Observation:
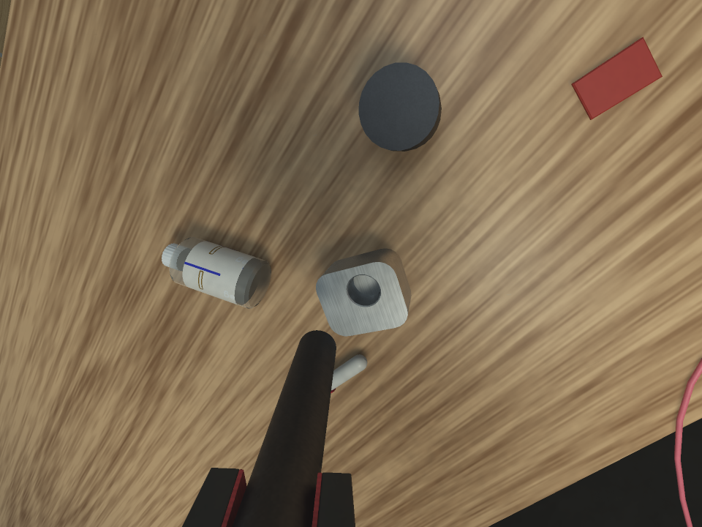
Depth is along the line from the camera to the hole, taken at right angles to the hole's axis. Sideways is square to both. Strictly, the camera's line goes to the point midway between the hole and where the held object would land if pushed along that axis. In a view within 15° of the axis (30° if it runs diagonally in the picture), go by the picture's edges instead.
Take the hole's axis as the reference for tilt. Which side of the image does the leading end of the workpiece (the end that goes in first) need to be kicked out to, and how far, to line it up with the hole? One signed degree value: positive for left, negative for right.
-9°
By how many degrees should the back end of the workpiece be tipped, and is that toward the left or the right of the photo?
9°, toward the left.
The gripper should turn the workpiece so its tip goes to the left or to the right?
So the tip goes to the right.
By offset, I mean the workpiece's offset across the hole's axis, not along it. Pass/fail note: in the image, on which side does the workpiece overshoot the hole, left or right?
Left
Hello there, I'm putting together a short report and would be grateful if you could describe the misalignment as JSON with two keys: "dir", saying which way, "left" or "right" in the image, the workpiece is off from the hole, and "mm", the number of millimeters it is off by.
{"dir": "left", "mm": 6.7}
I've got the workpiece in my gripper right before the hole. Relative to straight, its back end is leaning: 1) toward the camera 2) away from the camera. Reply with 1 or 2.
1
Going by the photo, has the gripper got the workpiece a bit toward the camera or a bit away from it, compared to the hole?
A bit away from the camera, 20.2 mm.
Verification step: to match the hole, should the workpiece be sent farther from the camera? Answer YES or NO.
NO
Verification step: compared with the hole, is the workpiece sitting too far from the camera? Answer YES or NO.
YES
